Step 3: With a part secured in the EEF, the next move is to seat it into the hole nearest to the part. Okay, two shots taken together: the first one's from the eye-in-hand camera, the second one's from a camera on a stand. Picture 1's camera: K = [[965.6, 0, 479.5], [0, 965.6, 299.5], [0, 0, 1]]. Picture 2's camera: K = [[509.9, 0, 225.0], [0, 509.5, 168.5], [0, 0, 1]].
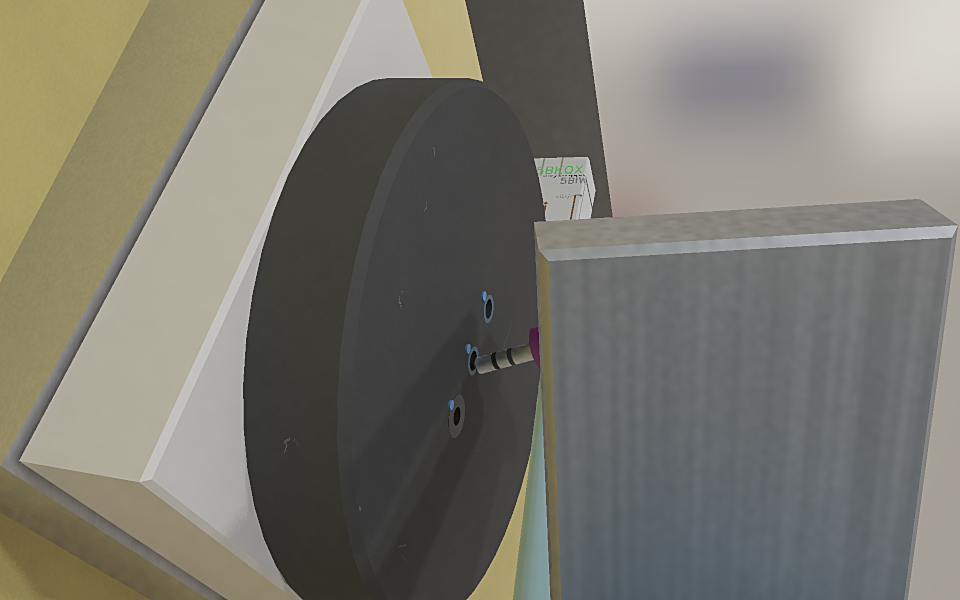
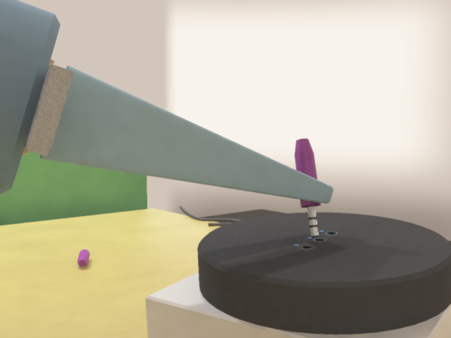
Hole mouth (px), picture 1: [473, 360]
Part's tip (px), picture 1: [477, 366]
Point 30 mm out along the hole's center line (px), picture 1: [615, 376]
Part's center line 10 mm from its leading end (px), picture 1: [520, 354]
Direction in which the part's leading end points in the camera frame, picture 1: [-0.88, 0.27, 0.40]
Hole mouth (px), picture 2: [319, 239]
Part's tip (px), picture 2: [315, 236]
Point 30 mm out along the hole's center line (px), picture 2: [318, 174]
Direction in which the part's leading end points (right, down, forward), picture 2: [0.10, 0.97, -0.21]
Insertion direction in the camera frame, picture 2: [0.04, 0.99, 0.14]
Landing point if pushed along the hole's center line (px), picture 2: [315, 240]
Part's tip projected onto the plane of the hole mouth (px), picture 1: [469, 365]
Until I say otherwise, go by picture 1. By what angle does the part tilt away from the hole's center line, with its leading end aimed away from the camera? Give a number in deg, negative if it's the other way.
+6.4
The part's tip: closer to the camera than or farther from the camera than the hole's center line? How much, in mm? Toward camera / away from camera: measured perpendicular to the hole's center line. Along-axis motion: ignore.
Closer, 2.1 mm
